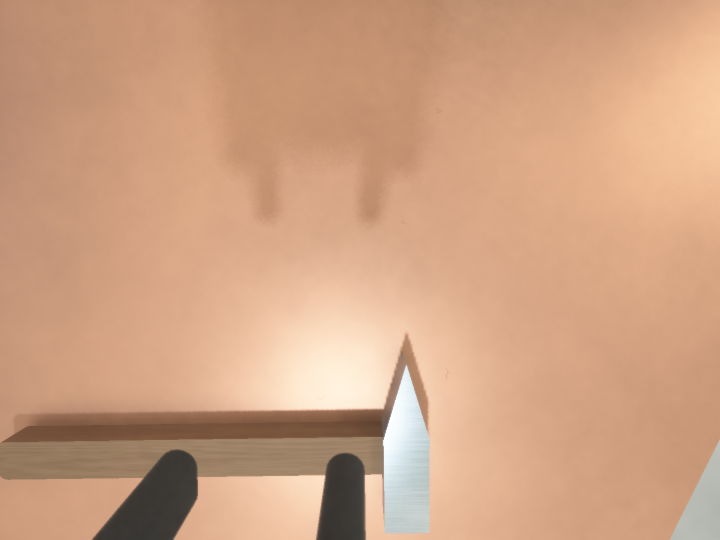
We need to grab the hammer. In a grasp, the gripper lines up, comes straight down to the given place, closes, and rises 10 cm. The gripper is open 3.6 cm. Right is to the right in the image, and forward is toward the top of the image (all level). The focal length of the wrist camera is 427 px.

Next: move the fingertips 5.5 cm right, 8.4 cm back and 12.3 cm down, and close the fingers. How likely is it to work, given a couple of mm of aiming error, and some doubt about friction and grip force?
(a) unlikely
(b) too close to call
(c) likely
c

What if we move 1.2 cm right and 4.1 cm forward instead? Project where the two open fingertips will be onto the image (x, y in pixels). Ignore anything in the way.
(235, 337) and (367, 339)

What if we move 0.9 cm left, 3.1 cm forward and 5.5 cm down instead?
(225, 324) and (315, 326)
